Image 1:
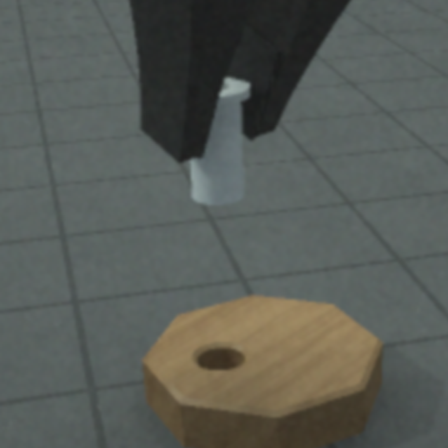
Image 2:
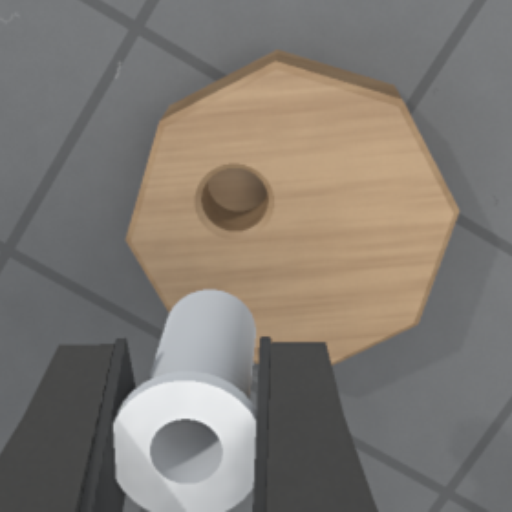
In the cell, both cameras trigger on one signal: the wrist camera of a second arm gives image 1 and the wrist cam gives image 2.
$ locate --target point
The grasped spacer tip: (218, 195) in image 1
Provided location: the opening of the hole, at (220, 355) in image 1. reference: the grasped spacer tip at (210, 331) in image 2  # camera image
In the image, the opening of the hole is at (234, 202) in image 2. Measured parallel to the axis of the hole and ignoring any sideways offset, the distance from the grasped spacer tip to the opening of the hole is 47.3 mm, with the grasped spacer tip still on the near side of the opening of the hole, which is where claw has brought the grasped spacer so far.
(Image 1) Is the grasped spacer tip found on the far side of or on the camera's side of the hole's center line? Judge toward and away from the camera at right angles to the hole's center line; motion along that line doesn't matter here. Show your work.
Image 1: tip at (218, 195), hole at (220, 355)
Image 2: tip at (210, 331), hole at (234, 202)
Let g be the gap along the axis, d the offset away from image 1's camera, and s the offset to the right in image 1
s ≈ 1.7 mm
In image 1 it looks 40.0 mm out along the axis: 0.87 g + 0.5 d = 40.0
In image 2 it looks 18.7 mm out along the axis: 0.35 g - 0.82 d + 0.46 s = 18.7
Solving: g = 47.0 mm, d = -1.8 mm
=> Camera's side
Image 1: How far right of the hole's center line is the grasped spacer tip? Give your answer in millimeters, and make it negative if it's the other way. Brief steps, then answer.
Tip at (218, 195), hole at (220, 355)
Gap along the axis ≈ 47.3 mm
Pushed straight in, it lands at (227, 358)
Its miss has a component of 6.2 px right
Scale that way ≈ 3.68 px/mm
Offset = 6.2 / 3.68 = 1.7 mm
=> 1.7
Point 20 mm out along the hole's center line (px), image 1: (217, 290)
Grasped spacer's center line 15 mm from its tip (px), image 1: (215, 137)
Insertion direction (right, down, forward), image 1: [0.01, 0.88, 0.48]
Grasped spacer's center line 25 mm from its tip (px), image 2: (188, 438)
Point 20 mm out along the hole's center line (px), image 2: (226, 241)
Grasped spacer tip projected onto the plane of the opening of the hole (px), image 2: (234, 214)
